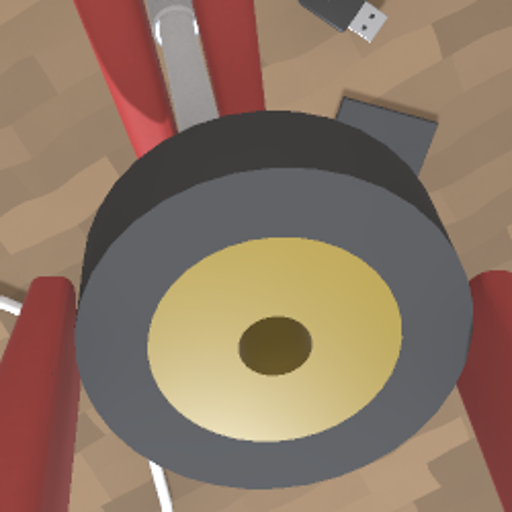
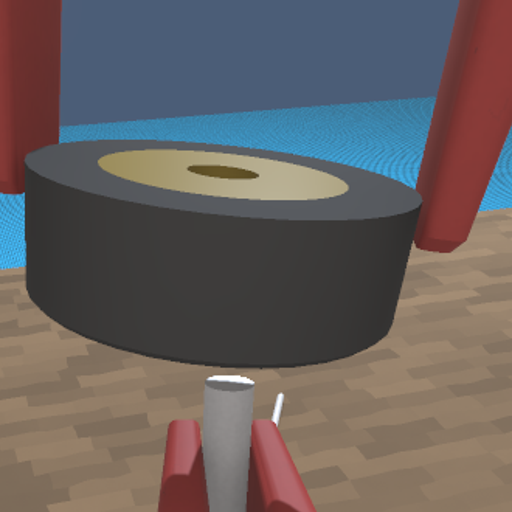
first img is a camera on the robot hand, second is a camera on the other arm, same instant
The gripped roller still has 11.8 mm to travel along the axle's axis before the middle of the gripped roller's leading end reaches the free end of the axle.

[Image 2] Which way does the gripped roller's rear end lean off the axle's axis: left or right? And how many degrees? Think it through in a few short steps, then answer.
Leading end at (208, 296)
10 mm back along its center line: (218, 212)
If it were straight, that would be at (212, 210)
The difference has a component of 6.4 px right
At about 8.79 px/mm, that's 6.4 / 8.79 = 0.7 mm
Its rear end leans asin(0.7 / 10) = 4° that way, so its leading end points left
Answer: Right, 4°

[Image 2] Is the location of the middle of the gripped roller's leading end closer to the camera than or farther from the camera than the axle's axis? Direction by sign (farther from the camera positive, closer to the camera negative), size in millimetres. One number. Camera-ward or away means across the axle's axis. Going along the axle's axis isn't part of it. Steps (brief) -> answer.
Image 2: leading end at (208, 296), axle at (229, 383)
Image 1: leading end at (263, 274), axle at (226, 240)
Let g be the gap along the axis, d the offset away from image 2's camera, and s the offset to the right in image 2
s ≈ -3.1 mm
In image 2 it looks 10.2 mm out along the axis: 0.95 g + 0.32 d + 0.01 s = 10.2
In image 1 it looks 4.9 mm out along the axis: 0.61 g + 0.79 d - 0.07 s = 4.9
Solving: g = 11.9 mm, d = -3.2 mm
Answer: -3.2

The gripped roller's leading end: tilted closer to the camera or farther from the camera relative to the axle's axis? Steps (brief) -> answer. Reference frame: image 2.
Leading end at (208, 296)
10 mm back along its center line: (218, 212)
If it were straight, that would be at (212, 210)
The difference has a component of 1.0 px closer to the camera
At about 0.98 px/mm, that's 1.0 / 0.98 = 1.0 mm
Its rear end leans asin(1.0 / 10) = 6° that way, so its leading end points farther from the camera
Answer: Farther

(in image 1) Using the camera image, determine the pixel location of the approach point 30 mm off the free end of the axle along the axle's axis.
(265, 405)

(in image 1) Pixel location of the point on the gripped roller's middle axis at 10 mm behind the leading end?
(271, 323)

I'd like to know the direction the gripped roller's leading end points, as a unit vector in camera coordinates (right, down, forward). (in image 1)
[-0.06, -0.56, 0.83]

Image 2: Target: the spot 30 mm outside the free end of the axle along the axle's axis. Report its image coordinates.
(243, 133)

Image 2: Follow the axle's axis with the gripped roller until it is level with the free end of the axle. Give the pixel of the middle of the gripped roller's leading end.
(204, 390)

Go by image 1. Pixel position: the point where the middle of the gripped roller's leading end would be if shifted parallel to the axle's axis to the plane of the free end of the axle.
(248, 218)
